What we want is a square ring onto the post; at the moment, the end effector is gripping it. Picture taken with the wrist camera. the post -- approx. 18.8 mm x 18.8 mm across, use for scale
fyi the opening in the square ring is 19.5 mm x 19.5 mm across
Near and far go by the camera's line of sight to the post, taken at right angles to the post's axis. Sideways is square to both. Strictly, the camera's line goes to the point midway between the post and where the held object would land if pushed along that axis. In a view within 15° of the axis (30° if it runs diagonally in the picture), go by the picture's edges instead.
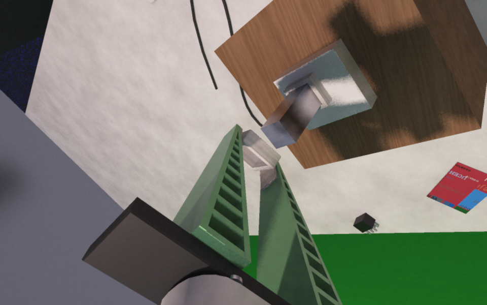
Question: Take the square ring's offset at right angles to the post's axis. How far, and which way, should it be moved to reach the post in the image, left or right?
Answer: 7.1 mm right
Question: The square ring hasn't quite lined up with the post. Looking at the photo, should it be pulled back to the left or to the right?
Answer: It should be pulled back to the right.
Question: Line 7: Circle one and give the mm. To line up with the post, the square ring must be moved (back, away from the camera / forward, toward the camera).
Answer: Back, away from the camera, 2.2 mm
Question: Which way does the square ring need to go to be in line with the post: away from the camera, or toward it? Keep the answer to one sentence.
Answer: It needs to go away from the camera.
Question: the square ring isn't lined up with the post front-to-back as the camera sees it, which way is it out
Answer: forward, toward the camera
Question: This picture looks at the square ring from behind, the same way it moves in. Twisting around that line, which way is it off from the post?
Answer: Counterclockwise.
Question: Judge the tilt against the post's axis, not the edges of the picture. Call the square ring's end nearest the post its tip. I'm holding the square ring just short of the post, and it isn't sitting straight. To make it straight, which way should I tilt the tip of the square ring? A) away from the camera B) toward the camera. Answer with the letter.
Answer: A
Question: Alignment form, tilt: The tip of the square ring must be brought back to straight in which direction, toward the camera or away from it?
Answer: The tip must be brought back 14° away from the camera.
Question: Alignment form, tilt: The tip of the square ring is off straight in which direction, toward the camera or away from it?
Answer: The tip is off straight by 14° toward the camera.
